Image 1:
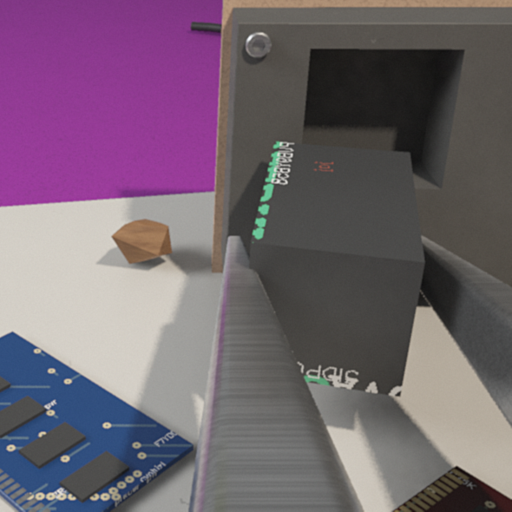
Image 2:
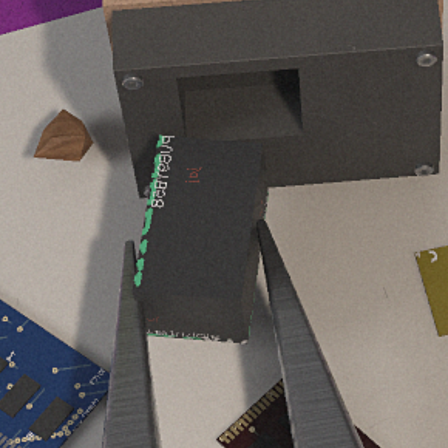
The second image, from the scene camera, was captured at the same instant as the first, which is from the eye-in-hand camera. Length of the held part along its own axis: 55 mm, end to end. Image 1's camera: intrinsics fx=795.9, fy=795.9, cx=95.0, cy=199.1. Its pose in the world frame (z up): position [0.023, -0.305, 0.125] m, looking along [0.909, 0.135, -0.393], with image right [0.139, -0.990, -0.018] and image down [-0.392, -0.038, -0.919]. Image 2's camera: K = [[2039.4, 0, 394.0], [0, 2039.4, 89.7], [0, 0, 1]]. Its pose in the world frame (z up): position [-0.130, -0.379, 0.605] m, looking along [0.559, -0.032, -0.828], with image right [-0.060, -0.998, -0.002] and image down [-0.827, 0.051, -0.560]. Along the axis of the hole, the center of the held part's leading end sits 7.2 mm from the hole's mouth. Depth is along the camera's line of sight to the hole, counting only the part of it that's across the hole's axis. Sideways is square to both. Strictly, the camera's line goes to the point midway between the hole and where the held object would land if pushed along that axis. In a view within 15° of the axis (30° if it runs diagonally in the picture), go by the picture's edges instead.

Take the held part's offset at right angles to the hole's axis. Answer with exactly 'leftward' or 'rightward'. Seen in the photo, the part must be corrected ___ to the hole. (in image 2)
rightward
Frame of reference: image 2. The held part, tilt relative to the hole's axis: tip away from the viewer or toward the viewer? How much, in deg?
toward, 4°
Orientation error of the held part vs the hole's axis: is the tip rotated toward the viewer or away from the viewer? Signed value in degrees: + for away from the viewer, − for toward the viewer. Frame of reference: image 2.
-4
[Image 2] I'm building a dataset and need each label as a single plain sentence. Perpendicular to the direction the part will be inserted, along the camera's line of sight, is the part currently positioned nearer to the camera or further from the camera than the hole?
It is positioned further from the camera.
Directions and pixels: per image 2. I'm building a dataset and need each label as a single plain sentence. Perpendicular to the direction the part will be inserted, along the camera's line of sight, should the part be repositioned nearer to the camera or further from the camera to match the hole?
It should be repositioned nearer to the camera.
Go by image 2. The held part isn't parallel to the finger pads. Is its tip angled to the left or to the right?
right
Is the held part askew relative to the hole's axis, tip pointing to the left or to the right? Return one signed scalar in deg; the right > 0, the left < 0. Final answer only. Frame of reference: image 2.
10
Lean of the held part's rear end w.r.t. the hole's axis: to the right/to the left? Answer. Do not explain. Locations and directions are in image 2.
left
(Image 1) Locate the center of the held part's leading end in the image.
(334, 204)
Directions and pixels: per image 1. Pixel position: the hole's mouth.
(377, 120)
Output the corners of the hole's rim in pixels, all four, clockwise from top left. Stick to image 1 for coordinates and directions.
(310, 48), (464, 49), (441, 189), (298, 186)
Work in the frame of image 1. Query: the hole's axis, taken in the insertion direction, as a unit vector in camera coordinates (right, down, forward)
[0.10, -0.39, 0.91]
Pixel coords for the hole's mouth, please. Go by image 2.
(241, 107)
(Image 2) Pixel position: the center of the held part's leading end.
(214, 164)
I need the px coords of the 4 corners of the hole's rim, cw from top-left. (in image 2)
(175, 78), (298, 68), (303, 134), (186, 144)
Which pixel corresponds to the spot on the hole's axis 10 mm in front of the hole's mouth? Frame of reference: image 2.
(243, 133)
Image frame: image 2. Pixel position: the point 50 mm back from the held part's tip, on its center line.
(193, 303)
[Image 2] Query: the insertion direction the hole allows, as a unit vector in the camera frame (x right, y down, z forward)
[-0.09, -0.82, 0.56]
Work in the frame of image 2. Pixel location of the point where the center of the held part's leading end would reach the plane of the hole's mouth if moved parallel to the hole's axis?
(213, 145)
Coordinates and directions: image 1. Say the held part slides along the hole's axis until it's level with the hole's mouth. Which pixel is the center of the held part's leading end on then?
(329, 194)
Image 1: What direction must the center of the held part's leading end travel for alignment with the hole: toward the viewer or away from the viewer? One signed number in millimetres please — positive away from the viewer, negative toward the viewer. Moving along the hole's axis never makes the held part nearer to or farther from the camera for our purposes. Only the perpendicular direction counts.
-12.8
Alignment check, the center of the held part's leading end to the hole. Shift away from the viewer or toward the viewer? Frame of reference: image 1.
toward
